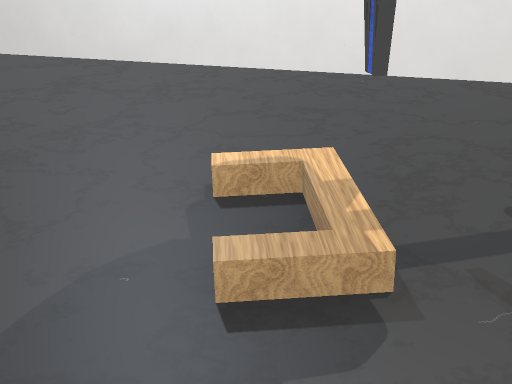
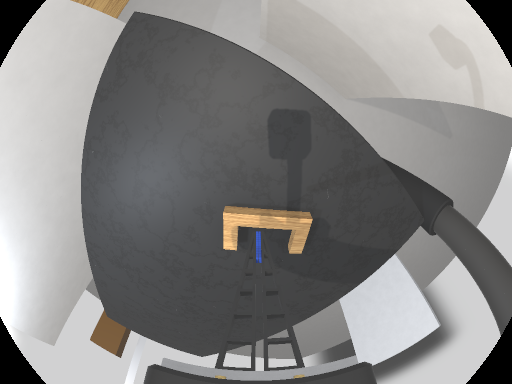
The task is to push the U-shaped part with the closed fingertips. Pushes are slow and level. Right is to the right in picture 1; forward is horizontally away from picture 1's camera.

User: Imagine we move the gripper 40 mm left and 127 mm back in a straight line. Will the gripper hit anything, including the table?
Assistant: No
